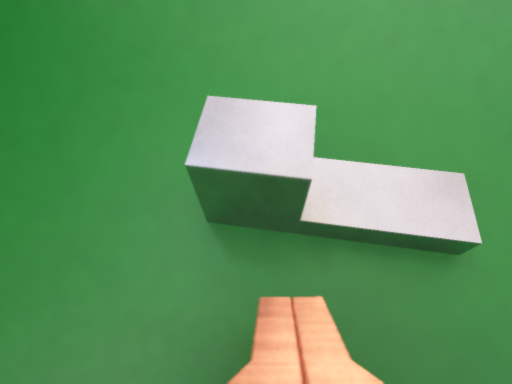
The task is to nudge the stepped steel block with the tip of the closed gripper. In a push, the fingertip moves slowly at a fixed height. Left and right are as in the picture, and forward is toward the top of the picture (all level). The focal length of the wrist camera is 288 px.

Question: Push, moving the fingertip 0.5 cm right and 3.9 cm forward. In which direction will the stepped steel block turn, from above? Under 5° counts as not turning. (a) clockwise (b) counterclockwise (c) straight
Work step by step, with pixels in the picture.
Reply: The push goes from [290, 327] to [299, 201].
In the picture, it goes mostly up.
The center of mass is at [301, 182].
The push's line passes through the center of mass.
Pushing up, through the center of mass, slides it with almost no turn.
Answer: c
